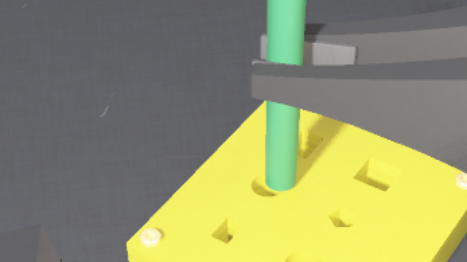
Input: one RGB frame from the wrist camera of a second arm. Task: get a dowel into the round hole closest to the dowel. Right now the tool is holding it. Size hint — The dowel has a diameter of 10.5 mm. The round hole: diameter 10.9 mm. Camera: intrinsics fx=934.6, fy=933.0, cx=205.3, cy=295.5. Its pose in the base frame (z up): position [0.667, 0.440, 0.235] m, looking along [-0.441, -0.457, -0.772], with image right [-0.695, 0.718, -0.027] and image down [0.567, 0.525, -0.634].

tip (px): (280, 179)
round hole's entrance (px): (267, 185)
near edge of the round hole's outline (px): (267, 197)
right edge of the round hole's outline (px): (284, 186)
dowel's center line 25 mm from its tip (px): (282, 123)
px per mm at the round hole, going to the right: 3.0
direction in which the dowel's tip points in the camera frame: [0.04, 0.61, 0.79]
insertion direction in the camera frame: [0.03, 0.63, 0.77]
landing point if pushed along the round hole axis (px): (280, 182)
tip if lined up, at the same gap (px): (267, 182)

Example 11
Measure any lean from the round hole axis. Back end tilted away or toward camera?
toward

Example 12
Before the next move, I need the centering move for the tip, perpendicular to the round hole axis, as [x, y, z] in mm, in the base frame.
[3.9, -2.4, 0.0]

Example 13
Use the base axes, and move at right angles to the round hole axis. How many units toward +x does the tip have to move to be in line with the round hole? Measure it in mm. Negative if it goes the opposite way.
3.9

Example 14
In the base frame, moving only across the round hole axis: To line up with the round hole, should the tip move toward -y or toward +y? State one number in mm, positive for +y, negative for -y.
-2.4

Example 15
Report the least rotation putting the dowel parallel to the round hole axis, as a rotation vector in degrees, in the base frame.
[1, -2, 0]

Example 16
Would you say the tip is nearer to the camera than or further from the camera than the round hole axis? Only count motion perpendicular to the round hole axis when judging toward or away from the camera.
further
